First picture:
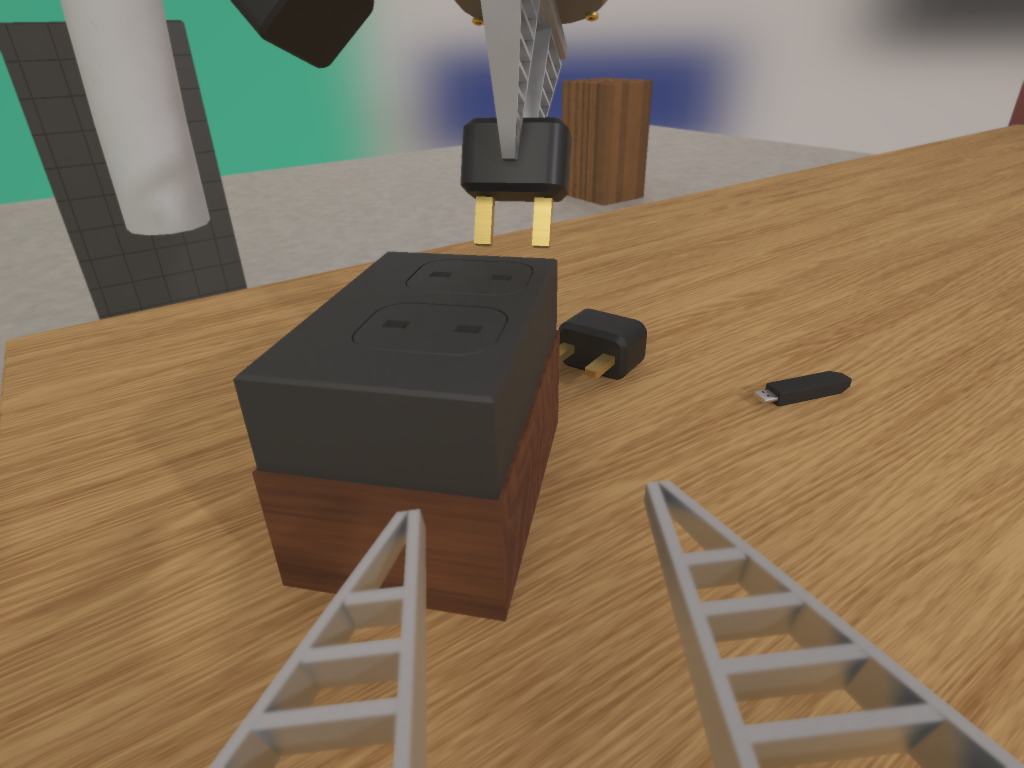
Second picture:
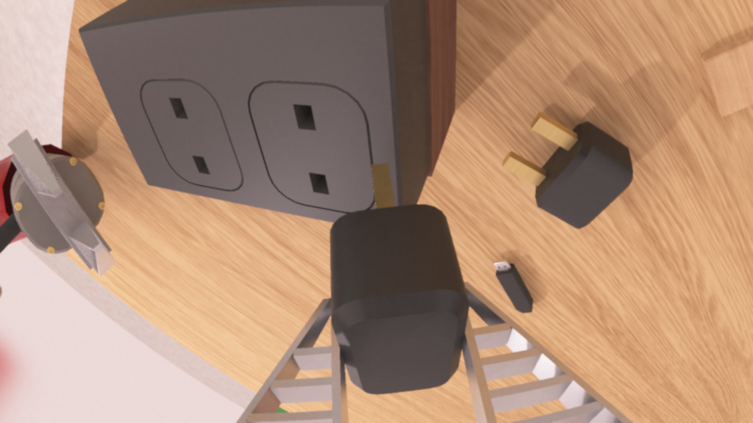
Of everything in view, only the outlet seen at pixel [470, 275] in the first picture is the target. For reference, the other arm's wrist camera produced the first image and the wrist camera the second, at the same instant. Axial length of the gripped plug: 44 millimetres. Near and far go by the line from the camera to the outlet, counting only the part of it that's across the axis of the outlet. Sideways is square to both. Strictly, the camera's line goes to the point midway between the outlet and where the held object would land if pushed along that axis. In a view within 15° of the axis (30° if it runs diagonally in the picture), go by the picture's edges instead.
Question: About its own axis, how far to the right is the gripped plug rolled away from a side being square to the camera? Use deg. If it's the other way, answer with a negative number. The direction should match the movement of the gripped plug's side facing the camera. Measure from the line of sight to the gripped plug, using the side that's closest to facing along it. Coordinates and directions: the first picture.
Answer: -12
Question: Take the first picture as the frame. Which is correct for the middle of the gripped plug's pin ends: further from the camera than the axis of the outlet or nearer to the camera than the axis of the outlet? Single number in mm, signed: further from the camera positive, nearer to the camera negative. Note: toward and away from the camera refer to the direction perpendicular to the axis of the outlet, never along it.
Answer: 17.3
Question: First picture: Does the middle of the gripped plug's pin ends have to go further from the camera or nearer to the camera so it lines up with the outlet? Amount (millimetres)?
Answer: 17.3 mm nearer
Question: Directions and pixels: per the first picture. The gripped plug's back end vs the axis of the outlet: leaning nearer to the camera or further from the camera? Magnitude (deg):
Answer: 23 degrees further
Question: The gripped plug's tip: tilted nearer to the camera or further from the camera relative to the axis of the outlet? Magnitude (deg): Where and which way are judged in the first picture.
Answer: 23 degrees nearer
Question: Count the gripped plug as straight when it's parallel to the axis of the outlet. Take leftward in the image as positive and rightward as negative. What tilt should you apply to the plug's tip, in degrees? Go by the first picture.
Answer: -5°
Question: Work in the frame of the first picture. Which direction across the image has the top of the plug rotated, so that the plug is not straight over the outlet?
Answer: Right
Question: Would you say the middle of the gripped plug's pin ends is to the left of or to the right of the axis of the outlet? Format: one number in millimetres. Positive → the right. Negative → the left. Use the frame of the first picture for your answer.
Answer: 15.3
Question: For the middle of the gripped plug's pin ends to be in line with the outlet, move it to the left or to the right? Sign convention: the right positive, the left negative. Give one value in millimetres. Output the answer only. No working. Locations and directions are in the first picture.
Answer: -15.3
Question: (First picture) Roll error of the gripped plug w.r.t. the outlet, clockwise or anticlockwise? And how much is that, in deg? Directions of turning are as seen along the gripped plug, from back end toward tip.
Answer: 0 degrees
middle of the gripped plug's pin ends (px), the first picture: [511, 246]
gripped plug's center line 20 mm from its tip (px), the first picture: [514, 191]
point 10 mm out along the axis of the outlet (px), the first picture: [469, 248]
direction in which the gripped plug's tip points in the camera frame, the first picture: [-0.05, 0.99, 0.10]
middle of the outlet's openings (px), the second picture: [312, 152]
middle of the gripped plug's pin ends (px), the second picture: [383, 206]
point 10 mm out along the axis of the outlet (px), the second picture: [295, 176]
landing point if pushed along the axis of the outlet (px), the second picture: [388, 194]
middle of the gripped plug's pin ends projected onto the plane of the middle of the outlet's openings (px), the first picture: [512, 258]
